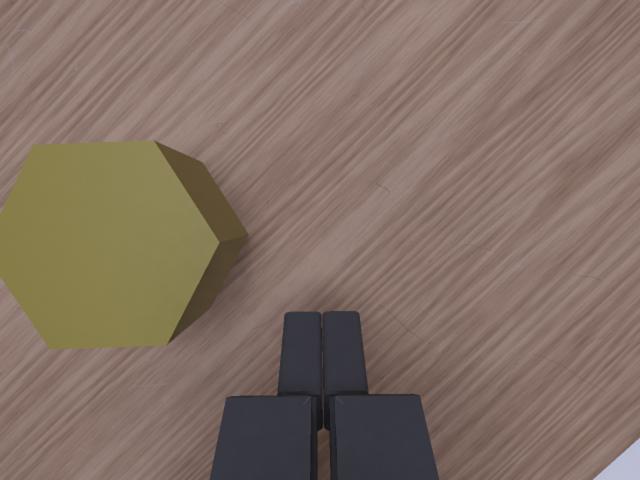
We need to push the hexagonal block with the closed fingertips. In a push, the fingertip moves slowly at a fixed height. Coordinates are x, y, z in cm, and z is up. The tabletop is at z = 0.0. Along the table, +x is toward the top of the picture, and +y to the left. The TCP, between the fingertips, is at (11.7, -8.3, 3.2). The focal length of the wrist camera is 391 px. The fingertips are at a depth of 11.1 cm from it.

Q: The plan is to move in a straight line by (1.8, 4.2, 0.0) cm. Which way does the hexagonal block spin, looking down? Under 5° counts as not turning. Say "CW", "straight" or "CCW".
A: straight

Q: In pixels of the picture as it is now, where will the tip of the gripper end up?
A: (173, 266)

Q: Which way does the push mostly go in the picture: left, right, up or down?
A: left
